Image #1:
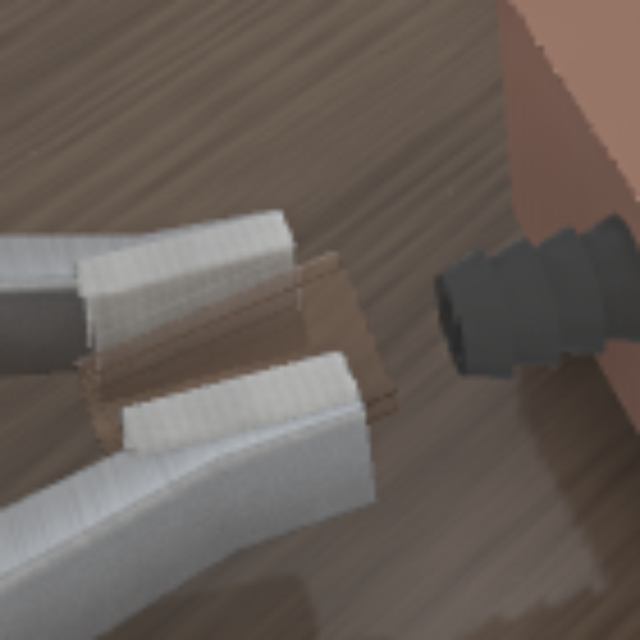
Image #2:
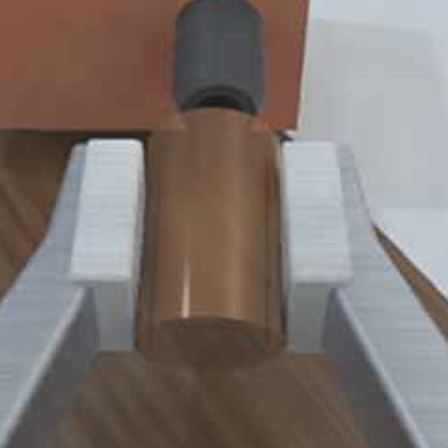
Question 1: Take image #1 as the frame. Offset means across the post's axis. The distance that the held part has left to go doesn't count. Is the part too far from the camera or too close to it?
Too close to the camera, by 1 mm.

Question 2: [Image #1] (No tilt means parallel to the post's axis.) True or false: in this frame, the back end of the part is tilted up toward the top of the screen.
False

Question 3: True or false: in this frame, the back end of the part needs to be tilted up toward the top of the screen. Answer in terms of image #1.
True

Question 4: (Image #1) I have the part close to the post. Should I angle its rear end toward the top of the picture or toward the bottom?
Top

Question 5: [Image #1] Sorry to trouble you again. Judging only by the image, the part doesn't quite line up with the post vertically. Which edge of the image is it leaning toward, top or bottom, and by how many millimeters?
Top, 2 mm

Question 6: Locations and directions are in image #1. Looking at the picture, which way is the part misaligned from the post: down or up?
Up

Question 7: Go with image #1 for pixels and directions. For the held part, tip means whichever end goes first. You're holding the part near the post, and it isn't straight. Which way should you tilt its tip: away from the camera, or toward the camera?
away

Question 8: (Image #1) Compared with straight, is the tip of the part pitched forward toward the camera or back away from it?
The tip is pitched forward toward the camera.

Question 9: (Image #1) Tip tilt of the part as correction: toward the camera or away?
As correction, the tip should be tilted 9° away from the camera.
